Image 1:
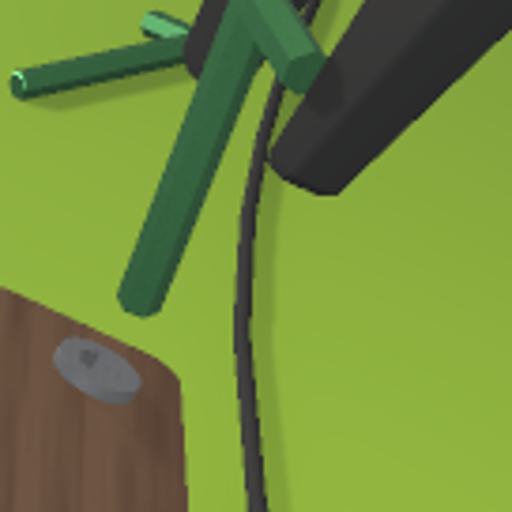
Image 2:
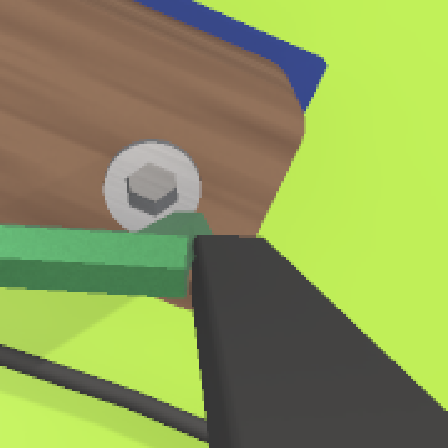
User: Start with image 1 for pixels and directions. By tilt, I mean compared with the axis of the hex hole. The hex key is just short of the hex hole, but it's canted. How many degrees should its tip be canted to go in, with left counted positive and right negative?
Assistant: +7.3°
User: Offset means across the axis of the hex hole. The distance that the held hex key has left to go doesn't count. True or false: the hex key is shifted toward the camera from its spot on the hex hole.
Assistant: False
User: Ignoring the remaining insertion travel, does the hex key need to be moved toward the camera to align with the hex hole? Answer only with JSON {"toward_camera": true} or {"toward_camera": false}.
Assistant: {"toward_camera": true}
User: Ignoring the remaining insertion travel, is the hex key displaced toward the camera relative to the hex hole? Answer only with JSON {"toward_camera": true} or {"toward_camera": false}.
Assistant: {"toward_camera": false}
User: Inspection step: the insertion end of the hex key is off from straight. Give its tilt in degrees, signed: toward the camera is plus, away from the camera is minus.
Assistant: -11.4°
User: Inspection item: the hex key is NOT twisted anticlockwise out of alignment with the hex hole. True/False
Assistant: False
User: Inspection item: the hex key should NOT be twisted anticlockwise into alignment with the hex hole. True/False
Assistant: True
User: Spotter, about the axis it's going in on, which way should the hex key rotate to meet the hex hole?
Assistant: Clockwise
